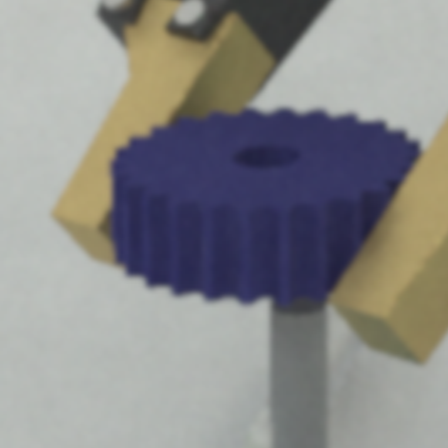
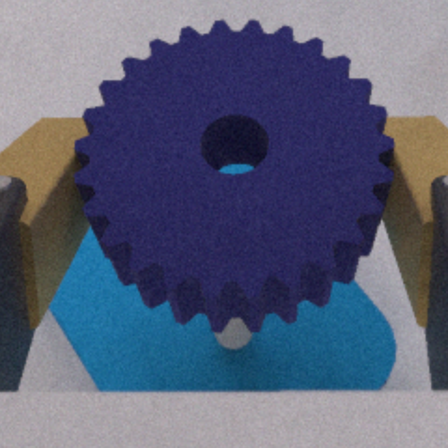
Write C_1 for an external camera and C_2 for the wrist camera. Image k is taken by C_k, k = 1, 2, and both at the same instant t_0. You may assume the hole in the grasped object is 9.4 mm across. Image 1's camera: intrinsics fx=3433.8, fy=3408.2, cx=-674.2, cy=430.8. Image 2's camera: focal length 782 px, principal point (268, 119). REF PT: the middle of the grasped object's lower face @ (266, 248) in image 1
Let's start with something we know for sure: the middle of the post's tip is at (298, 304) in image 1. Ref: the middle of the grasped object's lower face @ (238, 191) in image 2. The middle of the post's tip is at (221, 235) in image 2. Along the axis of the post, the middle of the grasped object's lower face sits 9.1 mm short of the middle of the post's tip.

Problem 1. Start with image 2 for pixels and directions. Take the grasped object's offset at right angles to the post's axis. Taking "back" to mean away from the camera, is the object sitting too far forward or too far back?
too far back
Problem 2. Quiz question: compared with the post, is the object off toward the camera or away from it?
Away from it
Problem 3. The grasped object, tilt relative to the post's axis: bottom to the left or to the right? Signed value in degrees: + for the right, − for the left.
0
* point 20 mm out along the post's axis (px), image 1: (298, 176)
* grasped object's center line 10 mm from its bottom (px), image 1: (266, 184)
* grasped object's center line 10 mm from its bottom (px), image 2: (235, 158)
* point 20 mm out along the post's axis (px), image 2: (213, 176)
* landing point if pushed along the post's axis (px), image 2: (240, 216)
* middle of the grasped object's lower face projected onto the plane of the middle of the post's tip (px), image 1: (267, 306)
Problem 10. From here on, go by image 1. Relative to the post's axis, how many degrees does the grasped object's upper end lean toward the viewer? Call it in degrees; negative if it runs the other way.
0
